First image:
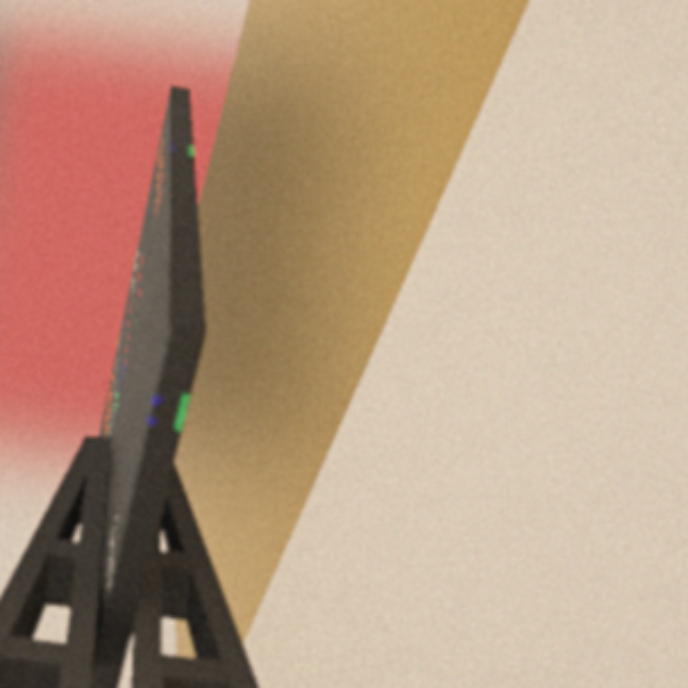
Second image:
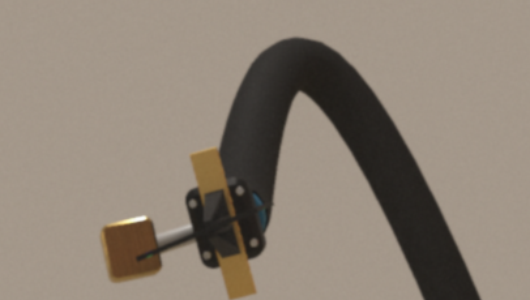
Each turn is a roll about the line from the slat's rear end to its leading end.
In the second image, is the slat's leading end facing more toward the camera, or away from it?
Toward

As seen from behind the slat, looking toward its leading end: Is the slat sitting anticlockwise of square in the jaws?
No

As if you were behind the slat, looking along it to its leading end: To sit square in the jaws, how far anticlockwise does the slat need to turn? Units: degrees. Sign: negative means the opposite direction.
7
